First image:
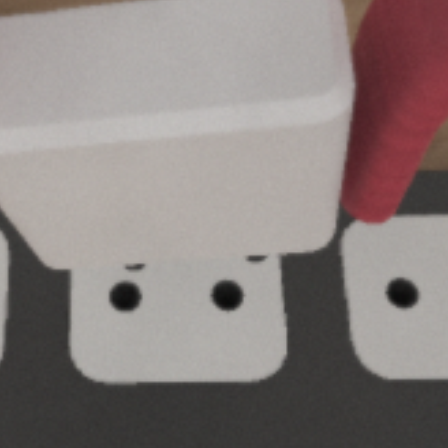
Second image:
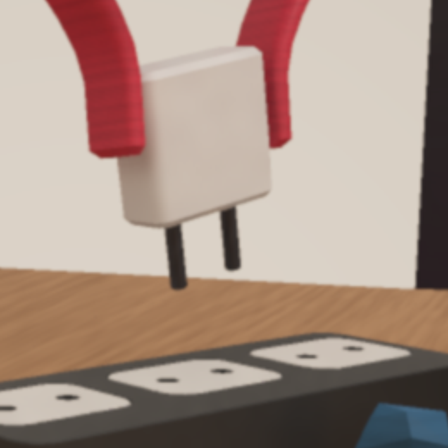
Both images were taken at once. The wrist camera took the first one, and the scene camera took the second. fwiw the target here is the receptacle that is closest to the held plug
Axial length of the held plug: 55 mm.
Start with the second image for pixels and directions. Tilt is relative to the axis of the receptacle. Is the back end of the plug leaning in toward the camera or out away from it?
toward
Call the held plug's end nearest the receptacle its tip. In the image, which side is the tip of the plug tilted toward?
Right
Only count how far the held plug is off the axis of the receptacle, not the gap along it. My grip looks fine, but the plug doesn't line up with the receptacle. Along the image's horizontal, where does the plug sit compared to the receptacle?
To the right of it.
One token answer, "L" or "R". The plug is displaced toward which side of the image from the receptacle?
R
